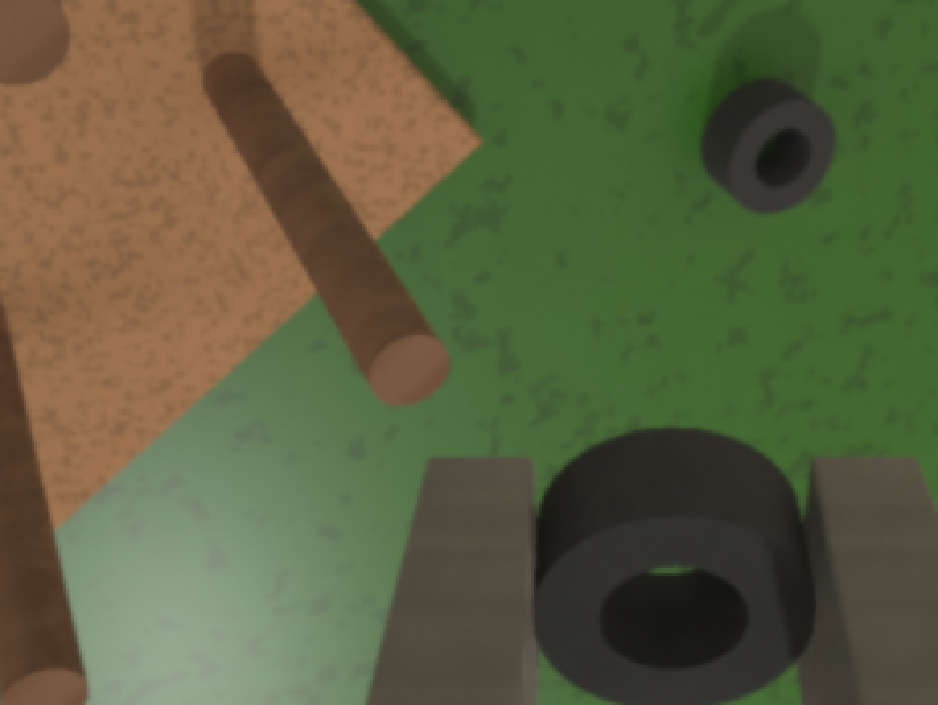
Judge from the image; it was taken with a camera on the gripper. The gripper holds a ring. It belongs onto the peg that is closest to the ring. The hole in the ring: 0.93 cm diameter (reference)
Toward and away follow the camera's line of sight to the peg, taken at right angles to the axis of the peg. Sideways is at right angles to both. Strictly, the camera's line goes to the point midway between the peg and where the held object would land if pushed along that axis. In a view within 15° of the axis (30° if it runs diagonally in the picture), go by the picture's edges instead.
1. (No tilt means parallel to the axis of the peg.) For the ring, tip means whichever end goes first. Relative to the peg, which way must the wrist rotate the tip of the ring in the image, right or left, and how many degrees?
Left, 24 degrees

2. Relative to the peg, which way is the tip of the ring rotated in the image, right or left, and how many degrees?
Right, 24 degrees

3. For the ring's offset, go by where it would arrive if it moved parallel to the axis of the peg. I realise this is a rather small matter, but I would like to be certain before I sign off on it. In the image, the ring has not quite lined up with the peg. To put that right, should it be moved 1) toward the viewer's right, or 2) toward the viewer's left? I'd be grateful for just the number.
2

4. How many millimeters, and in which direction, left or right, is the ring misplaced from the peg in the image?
9.3 mm, right
